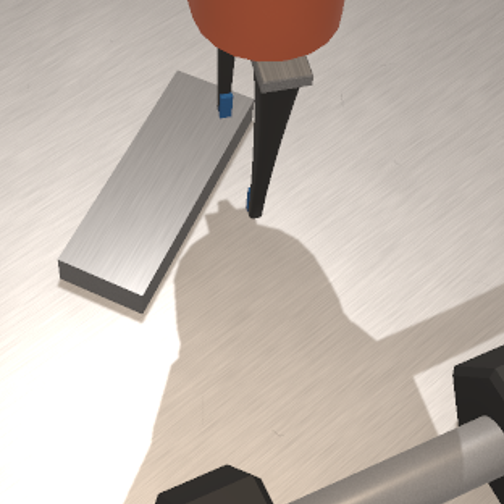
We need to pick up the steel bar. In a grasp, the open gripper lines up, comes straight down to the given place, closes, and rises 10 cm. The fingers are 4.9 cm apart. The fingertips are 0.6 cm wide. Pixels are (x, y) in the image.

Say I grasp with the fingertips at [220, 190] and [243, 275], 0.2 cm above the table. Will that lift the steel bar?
No.
